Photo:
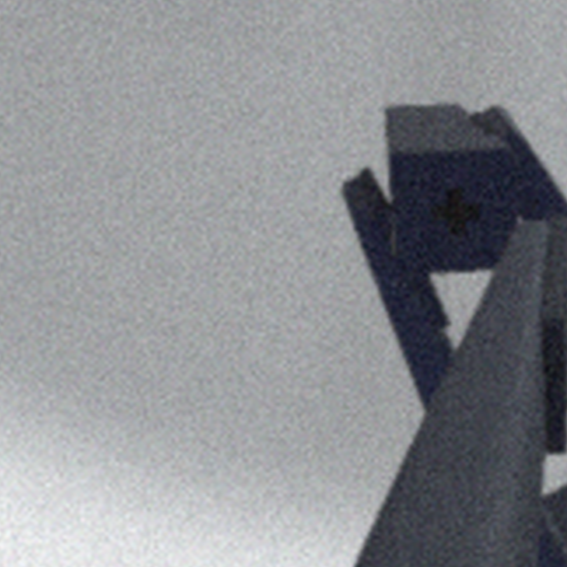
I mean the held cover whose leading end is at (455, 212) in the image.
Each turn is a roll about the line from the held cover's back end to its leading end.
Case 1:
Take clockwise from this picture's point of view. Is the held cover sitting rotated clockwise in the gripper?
Yes

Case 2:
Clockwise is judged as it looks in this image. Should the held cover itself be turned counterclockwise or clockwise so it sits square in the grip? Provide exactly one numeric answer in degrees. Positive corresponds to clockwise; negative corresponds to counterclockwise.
-24.3

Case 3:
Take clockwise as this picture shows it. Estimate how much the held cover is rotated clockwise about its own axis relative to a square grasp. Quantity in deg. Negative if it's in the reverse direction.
24.3
